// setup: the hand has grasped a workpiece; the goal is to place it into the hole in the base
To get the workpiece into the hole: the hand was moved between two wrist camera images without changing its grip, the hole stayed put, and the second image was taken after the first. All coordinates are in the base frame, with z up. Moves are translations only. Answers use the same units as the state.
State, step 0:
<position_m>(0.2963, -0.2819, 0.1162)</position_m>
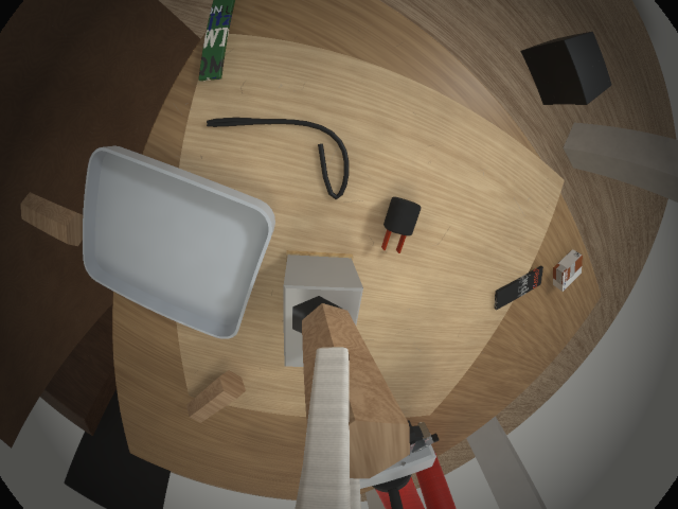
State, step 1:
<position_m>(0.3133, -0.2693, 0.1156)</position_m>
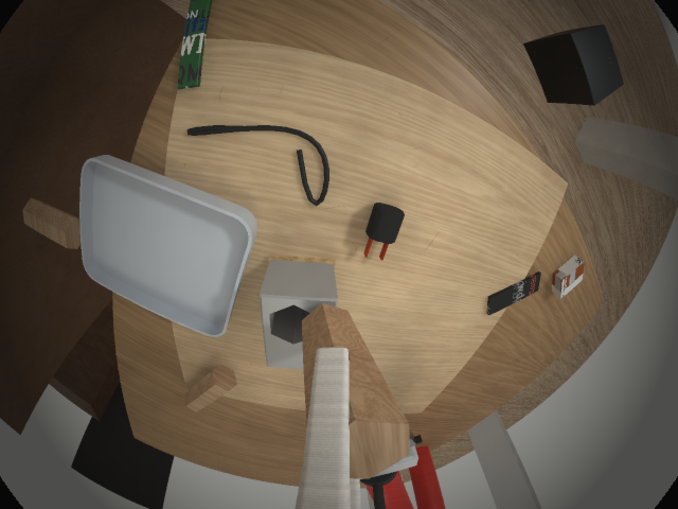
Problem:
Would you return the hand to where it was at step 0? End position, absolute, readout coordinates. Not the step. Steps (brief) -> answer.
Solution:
Now at (0.3133, -0.2693, 0.1156)
Move by (-0.0170, -0.0126, 0.0006)
x: 0.3133 - 0.0170 = 0.2963
y: -0.2693 - 0.0126 = -0.2819
z: 0.1156 + 0.0006 = 0.1162
Answer: (0.2963, -0.2819, 0.1162)
